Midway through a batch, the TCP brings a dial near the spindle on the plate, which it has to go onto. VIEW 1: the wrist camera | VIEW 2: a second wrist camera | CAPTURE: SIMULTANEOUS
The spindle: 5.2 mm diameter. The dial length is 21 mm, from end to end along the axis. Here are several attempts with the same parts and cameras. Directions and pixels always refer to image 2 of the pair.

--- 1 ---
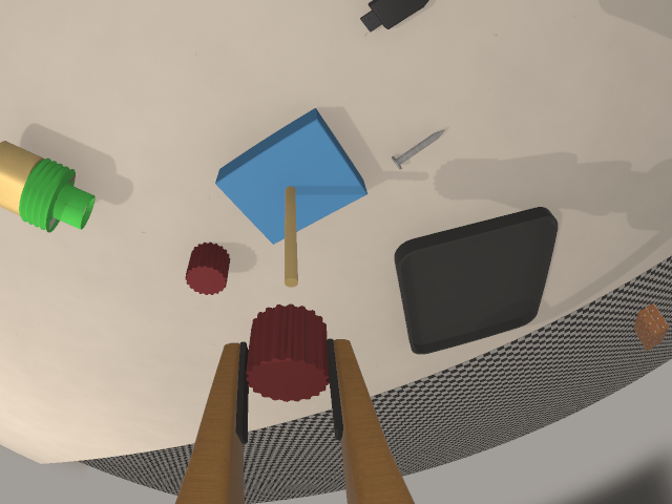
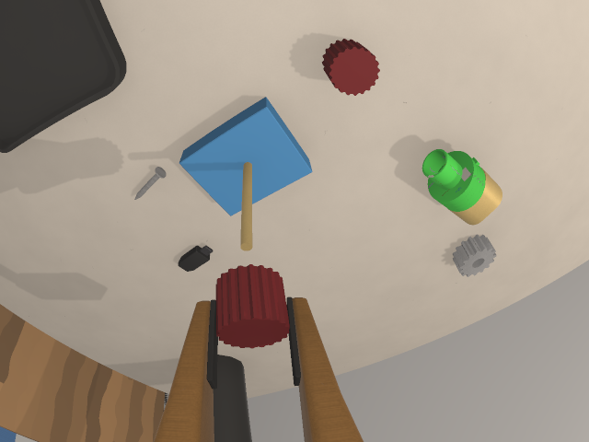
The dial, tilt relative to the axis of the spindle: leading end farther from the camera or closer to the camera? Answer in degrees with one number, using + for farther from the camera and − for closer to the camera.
-3.6

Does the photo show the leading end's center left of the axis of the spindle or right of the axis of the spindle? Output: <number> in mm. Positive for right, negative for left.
1.1

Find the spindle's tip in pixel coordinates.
(246,246)

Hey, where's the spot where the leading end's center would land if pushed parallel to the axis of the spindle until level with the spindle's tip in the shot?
(249,245)

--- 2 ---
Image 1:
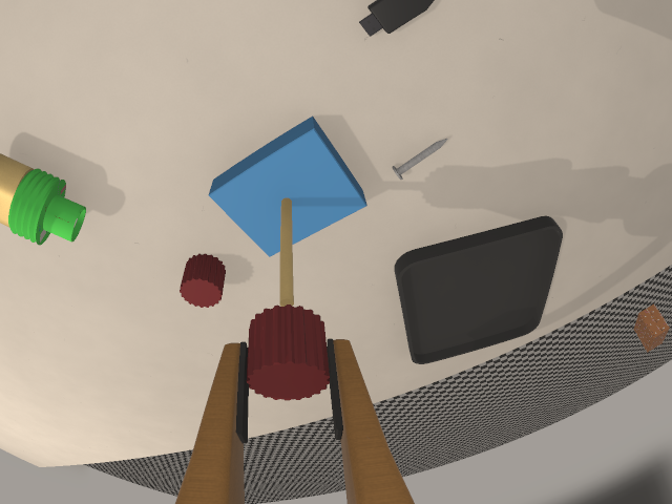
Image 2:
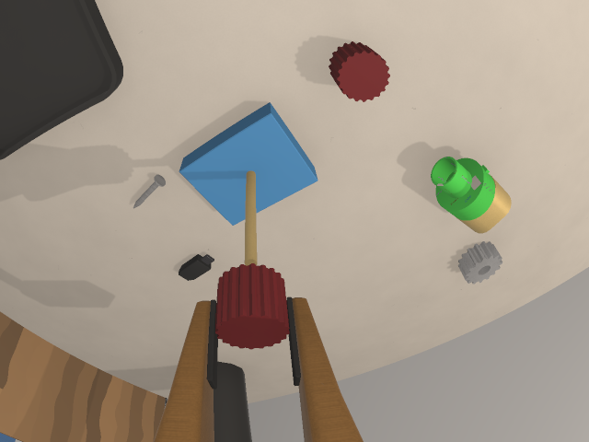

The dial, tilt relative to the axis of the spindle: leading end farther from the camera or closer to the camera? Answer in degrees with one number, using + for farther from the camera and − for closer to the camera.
-0.1

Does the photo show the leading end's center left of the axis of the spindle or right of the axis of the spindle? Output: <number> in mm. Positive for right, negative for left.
0.0

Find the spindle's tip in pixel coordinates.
(250,263)

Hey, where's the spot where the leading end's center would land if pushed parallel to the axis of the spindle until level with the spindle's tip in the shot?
(251,263)

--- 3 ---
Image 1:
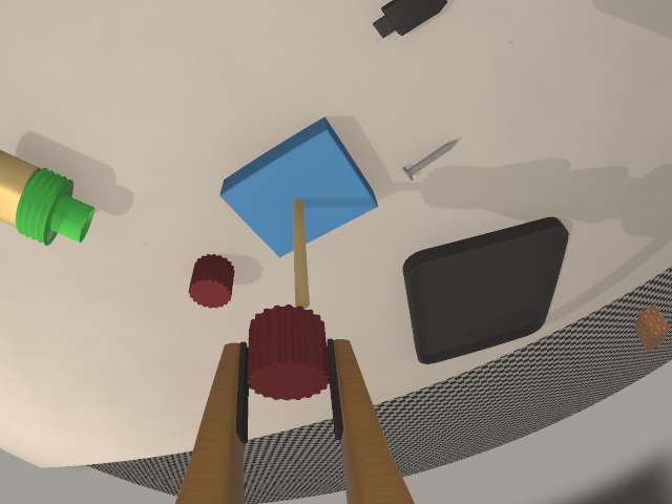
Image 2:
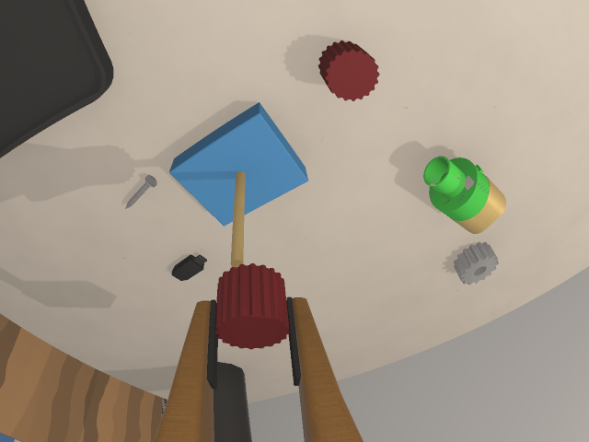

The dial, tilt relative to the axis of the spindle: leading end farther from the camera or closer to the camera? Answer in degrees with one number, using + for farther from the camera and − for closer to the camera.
0.0

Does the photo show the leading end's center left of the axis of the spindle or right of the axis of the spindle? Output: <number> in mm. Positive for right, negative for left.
5.7

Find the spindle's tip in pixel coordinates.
(237,264)

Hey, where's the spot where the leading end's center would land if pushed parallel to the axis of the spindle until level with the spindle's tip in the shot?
(251,264)

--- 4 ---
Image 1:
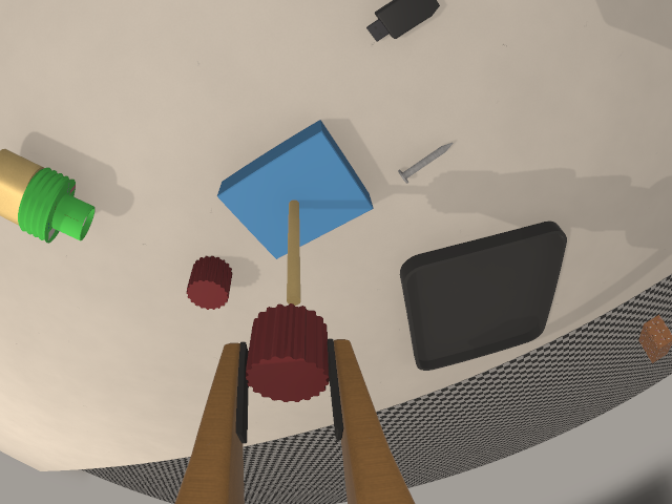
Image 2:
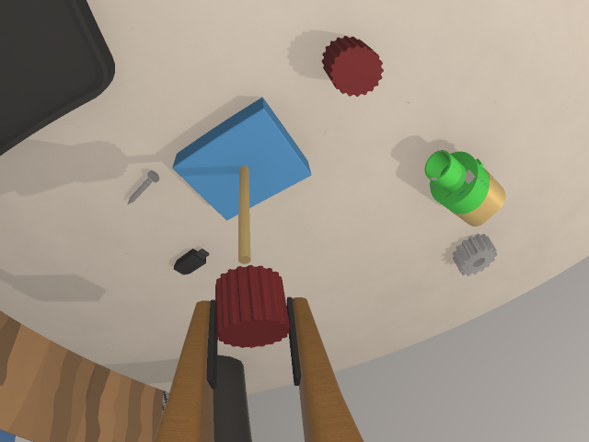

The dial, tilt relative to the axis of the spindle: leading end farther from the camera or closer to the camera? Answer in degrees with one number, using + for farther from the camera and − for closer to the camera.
-3.7

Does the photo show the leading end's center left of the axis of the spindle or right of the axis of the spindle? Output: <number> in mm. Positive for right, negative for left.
1.5

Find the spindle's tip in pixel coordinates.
(244,260)

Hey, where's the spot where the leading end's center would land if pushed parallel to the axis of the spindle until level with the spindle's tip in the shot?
(248,258)

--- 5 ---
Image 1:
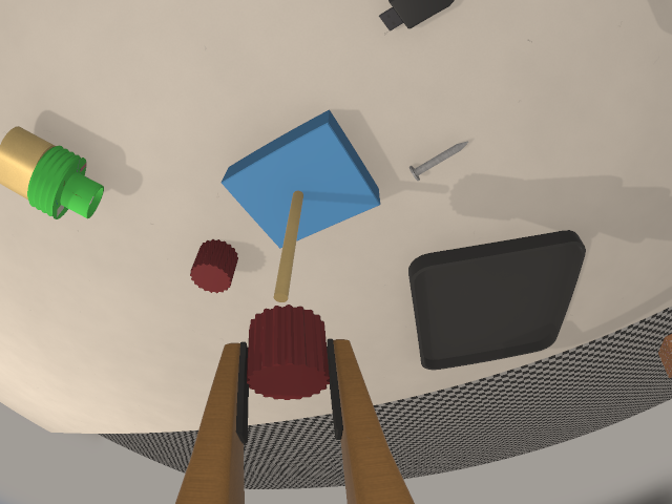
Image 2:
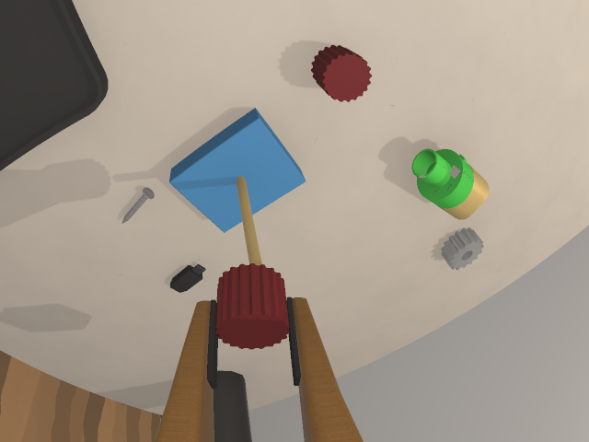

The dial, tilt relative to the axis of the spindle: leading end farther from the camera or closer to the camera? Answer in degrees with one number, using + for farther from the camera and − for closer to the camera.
0.2

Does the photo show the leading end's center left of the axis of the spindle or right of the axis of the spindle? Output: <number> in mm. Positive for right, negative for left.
-3.3

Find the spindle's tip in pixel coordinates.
(256,265)

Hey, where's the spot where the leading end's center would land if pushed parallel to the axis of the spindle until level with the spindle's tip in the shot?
(247,263)

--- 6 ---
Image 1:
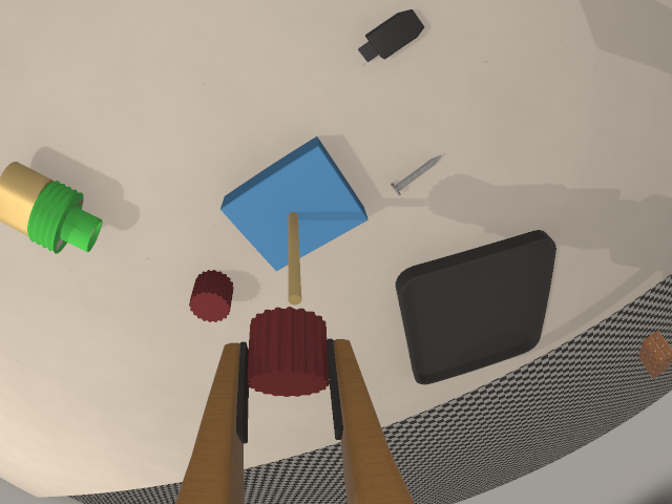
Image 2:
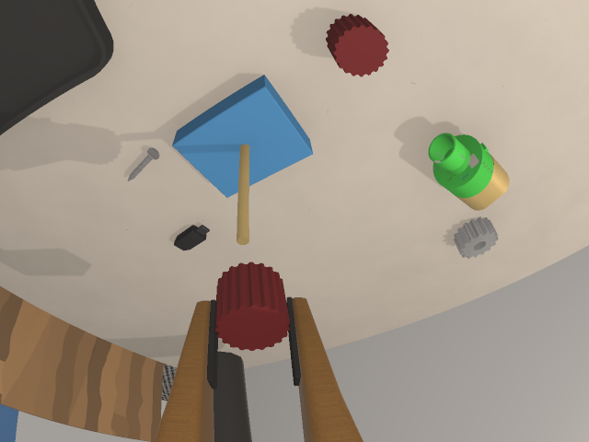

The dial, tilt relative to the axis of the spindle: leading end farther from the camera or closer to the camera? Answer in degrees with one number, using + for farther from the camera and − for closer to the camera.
15.5

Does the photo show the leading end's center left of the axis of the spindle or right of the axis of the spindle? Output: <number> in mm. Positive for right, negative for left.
2.8

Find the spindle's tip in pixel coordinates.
(242,241)

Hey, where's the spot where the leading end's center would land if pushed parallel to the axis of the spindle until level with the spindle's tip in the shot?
(249,248)
